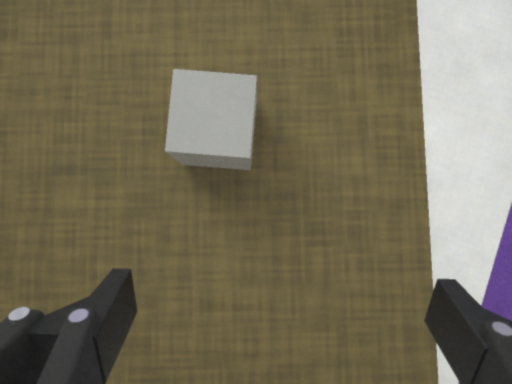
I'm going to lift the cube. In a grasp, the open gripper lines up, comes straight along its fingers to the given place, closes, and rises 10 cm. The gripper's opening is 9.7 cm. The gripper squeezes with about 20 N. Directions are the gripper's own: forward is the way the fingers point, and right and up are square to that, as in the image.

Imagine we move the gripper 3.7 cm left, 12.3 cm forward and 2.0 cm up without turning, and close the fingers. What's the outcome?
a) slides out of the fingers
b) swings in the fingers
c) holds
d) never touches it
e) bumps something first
c

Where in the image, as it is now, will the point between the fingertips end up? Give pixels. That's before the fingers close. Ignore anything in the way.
[213, 130]

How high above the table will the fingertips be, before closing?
3.0 cm

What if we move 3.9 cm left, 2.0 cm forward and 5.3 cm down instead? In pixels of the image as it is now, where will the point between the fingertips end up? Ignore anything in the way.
[185, 354]

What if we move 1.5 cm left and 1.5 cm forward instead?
[240, 266]

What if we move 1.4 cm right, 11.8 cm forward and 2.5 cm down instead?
[291, 201]
